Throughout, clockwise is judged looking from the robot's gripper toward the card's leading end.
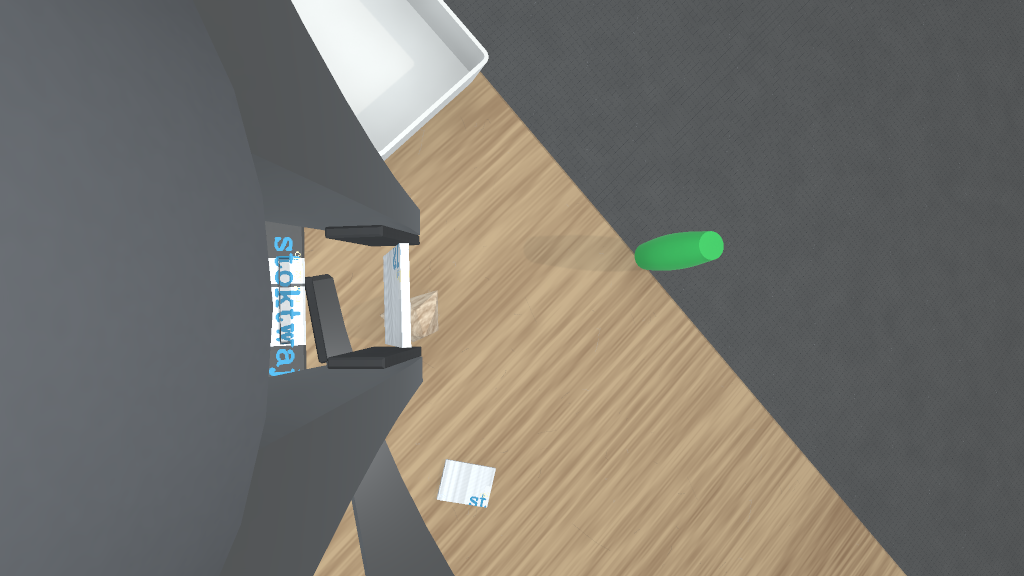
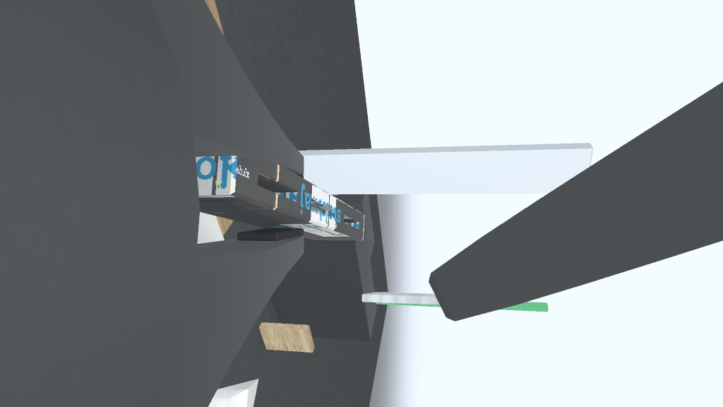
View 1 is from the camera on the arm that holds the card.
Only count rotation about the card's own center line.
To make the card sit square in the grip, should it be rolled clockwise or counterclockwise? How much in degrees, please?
0°
